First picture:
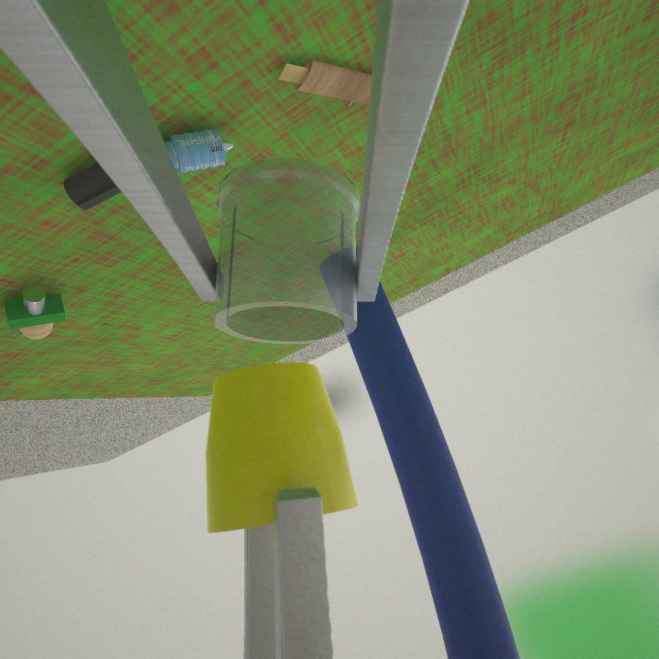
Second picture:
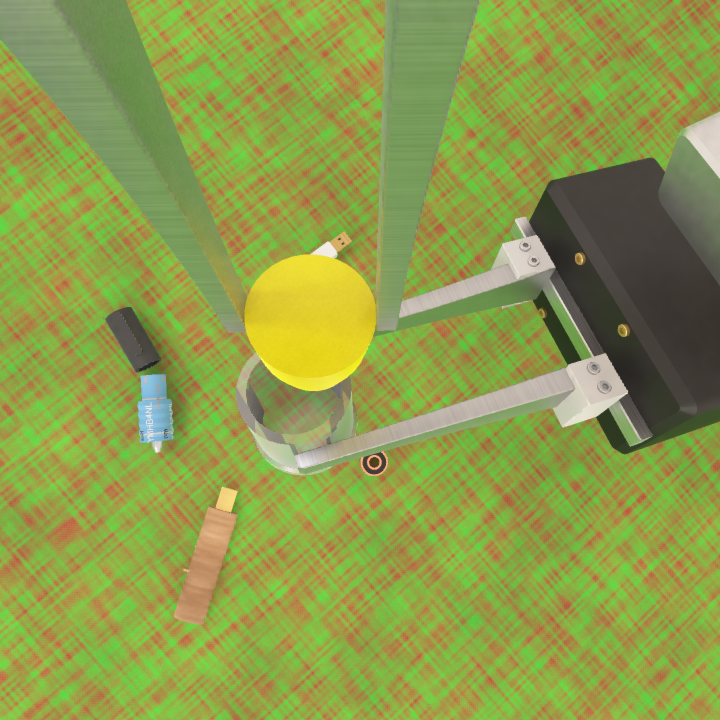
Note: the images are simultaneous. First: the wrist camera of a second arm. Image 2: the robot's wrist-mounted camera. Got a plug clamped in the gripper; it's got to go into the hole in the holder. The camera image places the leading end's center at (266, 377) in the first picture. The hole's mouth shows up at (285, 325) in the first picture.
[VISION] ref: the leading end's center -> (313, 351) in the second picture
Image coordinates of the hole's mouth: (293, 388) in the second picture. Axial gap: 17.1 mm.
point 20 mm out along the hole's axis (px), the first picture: (283, 394)
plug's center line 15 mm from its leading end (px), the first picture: (274, 435)
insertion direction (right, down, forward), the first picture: [0.00, -0.96, 0.29]
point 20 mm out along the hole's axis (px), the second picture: (286, 365)
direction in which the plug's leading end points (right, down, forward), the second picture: [-0.07, 0.28, 0.96]
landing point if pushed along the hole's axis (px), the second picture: (318, 371)
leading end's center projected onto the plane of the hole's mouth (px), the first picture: (269, 314)

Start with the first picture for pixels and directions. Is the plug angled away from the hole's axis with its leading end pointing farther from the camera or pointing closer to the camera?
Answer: farther

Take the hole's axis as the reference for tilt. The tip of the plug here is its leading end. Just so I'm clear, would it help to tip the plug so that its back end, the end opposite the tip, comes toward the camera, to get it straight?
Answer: No

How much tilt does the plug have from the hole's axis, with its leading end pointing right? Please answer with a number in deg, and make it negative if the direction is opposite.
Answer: -9

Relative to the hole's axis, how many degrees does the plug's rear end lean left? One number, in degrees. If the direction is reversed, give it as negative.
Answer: -9

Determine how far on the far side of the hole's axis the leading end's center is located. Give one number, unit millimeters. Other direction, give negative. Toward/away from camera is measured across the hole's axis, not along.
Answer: -10

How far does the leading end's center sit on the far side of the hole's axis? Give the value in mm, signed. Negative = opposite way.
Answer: -10
